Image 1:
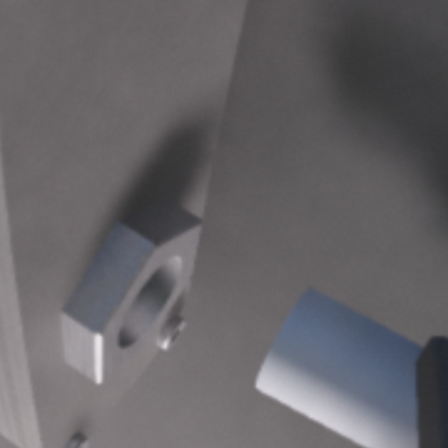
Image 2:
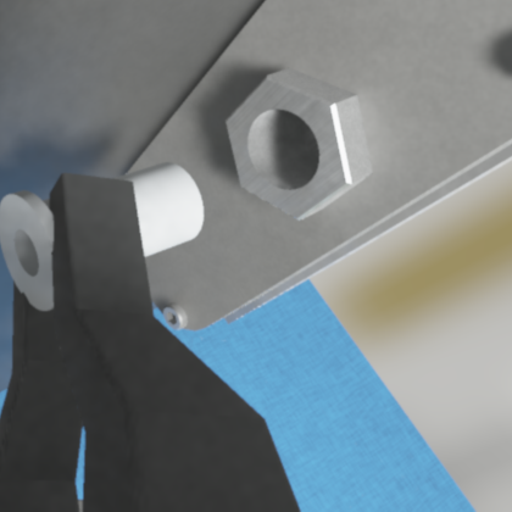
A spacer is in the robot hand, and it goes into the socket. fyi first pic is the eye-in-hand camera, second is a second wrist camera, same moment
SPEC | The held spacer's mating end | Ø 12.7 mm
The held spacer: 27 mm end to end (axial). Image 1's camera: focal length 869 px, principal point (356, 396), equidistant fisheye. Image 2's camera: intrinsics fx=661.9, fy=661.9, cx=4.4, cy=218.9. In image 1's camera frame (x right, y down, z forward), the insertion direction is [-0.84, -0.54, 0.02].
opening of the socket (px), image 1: (150, 302)
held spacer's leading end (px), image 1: (284, 337)
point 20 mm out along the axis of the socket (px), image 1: (288, 392)
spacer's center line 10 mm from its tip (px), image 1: (363, 380)
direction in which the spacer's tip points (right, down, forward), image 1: [-0.88, -0.47, 0.01]
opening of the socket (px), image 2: (281, 150)
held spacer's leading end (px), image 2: (174, 201)
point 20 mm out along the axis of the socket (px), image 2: (189, 189)
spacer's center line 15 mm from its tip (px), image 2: (94, 229)
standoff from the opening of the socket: 17 mm
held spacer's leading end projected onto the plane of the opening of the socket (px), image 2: (248, 169)
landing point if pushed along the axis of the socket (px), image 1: (161, 258)
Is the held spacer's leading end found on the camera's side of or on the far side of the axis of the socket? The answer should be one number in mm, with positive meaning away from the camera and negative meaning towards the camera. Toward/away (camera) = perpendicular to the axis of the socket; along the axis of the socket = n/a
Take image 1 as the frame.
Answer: -6
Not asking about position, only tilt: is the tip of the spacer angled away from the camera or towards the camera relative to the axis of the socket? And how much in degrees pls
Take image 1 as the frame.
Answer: 0°
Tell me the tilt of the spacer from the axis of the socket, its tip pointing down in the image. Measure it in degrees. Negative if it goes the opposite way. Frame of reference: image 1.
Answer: 4
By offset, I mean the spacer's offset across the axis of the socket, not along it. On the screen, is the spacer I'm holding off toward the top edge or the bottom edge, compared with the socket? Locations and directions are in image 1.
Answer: top
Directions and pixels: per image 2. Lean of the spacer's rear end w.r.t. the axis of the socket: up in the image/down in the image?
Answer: up
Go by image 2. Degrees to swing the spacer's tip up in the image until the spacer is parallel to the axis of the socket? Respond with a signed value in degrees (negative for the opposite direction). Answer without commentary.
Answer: 4
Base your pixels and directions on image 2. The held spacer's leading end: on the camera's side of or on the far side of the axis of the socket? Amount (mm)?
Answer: 8 mm to the far side
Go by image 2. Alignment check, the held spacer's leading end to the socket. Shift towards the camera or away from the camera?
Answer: towards
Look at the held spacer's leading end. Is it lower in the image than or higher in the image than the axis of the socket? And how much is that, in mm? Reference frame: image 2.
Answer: 1 mm lower
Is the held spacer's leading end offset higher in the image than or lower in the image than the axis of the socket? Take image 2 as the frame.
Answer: lower
